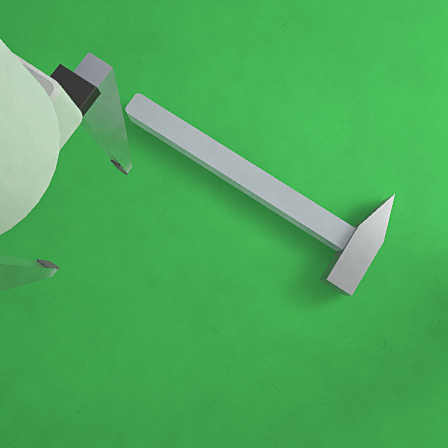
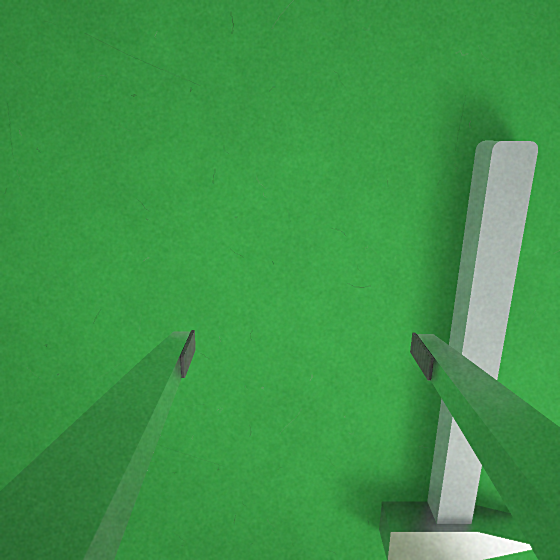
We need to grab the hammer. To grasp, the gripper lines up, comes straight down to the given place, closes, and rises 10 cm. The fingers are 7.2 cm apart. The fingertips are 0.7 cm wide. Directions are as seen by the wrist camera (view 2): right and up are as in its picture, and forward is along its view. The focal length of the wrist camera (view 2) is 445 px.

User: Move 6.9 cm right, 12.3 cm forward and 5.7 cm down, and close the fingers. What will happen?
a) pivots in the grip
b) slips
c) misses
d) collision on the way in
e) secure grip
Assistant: d

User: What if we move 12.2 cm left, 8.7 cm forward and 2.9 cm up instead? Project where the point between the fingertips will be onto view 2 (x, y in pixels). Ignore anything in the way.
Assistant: (64, 263)

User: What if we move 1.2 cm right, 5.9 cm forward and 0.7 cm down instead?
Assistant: (322, 339)

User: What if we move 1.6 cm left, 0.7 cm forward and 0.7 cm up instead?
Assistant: (257, 319)

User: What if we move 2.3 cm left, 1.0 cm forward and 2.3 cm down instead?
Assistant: (237, 403)

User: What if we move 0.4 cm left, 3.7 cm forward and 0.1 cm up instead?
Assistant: (289, 327)

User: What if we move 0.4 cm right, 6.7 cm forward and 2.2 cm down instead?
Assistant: (304, 368)

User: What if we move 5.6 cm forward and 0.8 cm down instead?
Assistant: (297, 341)
